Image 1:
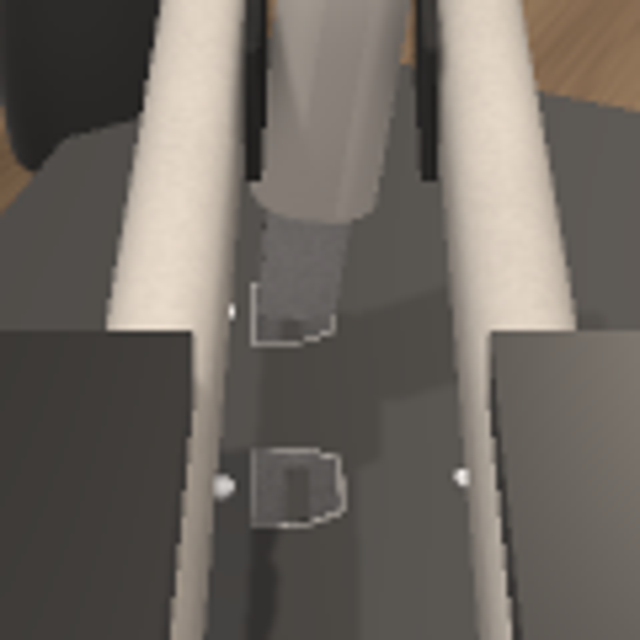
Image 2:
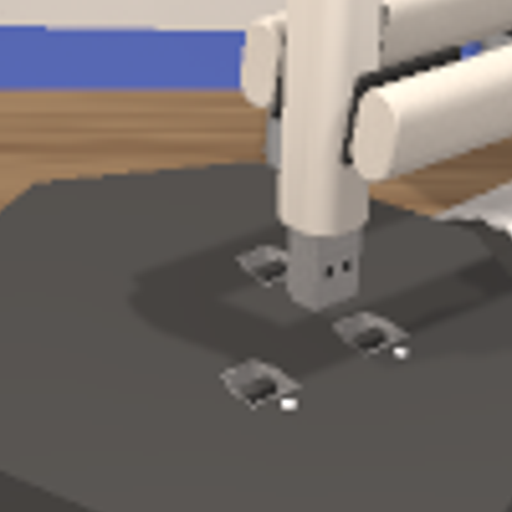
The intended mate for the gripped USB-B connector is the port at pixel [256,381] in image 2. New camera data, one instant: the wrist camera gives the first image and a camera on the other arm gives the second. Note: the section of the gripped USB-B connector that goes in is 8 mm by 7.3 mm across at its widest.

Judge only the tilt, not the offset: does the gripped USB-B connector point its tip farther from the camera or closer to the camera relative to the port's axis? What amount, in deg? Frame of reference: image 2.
5° closer

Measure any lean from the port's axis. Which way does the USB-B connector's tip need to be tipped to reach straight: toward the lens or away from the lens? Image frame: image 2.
Away from the lens, by 5°.

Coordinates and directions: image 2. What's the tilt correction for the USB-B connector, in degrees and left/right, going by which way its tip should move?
6° left

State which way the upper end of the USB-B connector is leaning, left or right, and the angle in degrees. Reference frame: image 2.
Left, 6 degrees

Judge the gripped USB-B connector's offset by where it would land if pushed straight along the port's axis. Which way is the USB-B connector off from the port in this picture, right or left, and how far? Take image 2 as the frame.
Right, 6.5 mm

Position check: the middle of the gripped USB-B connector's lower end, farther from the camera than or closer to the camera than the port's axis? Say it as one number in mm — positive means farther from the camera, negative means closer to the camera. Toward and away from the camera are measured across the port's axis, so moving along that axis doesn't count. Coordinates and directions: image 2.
7.9

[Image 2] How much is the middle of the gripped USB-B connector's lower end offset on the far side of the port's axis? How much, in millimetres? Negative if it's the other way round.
7.9
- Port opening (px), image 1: [291, 312]
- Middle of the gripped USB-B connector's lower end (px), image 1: [295, 292]
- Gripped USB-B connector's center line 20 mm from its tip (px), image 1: [324, 114]
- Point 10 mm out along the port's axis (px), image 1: [290, 232]
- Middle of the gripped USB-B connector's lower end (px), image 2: [318, 295]
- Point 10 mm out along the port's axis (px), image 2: [266, 326]
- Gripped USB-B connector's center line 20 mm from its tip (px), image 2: [325, 168]
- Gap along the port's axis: 11.3 mm
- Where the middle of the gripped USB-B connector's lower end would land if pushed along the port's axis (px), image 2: [306, 357]
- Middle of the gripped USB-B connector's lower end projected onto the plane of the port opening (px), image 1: [296, 385]

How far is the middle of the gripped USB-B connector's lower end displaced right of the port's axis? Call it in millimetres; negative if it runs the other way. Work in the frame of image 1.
0.5
